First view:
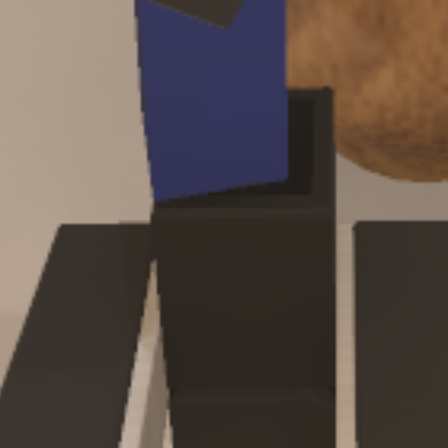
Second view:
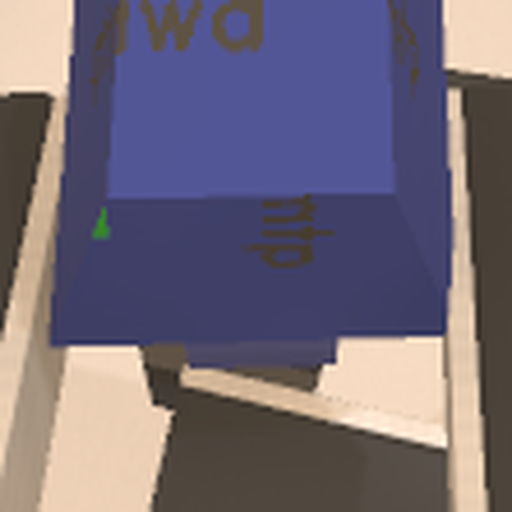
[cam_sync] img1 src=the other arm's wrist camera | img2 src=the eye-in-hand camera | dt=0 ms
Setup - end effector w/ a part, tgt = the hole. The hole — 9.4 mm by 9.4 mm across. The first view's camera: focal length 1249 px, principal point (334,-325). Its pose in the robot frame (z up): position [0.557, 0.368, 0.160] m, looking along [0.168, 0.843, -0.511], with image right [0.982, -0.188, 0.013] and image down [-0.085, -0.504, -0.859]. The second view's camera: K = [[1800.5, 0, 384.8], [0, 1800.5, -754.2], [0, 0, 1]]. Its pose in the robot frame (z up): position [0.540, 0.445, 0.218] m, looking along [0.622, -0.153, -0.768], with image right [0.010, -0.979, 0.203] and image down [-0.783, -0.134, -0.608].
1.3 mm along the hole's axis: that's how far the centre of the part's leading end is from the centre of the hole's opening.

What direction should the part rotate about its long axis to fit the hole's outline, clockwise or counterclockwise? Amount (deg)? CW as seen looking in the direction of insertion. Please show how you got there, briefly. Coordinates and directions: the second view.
Across its tip, its midline runs from (197,287) to (331,284)
Matched to the hole, that would run from (199,270) to (329,301)
So it's rolled about 13° counterclockwise
Answer: Clockwise, 13°

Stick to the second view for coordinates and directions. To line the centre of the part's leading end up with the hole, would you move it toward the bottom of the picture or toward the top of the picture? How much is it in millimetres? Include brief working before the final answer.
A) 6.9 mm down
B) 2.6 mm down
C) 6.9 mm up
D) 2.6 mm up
Tip at (264,286), hole at (250,244)
Gap along the axis ≈ 1.3 mm
Pushed straight in, it lands at (263,289)
Its miss has a component of 45.0 px toward the bottom of the picture
Scale that way ≈ 17.36 px/mm
Offset = 45.0 / 17.36 = 2.6 mm
Answer: D

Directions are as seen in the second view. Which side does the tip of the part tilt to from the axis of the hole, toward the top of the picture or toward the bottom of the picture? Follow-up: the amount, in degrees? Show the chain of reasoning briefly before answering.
Tip at (264,286)
30 mm back along its center line: (258,172)
If it were straight, that would be at (276,188)
The difference has a component of 15.6 px toward the top of the picture
At about 21.47 px/mm, that's 15.6 / 21.47 = 0.7 mm
Its tail end leans asin(0.7 / 30) = 1° that way, so its tip points toward the bottom of the picture
Answer: Down, 1°

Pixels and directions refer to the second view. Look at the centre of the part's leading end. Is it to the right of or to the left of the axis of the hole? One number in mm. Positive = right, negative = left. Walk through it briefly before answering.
Tip at (264,286), hole at (250,244)
Gap along the axis ≈ 1.3 mm
Pushed straight in, it lands at (263,289)
Its miss has a component of 14.8 px right
Scale that way ≈ 15.29 px/mm
Offset = 14.8 / 15.29 = 1.0 mm
Answer: 1.0
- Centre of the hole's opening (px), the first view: (247,144)
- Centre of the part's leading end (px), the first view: (212,145)
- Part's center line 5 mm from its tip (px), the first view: (209,87)
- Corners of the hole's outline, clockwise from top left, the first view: (189,98), (314,97), (312,194), (174,196)
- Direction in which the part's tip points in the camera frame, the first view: [0.00, 0.93, 0.36]
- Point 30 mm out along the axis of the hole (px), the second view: (258,139)
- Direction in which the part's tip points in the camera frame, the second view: [-0.04, 0.64, 0.77]
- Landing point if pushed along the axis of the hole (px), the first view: (213,160)
